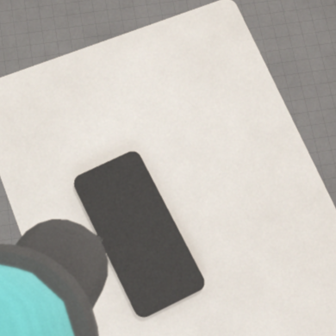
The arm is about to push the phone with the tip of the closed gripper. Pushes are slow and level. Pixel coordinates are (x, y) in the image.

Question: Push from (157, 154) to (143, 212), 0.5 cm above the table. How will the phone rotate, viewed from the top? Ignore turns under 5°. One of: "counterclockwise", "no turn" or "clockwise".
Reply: counterclockwise
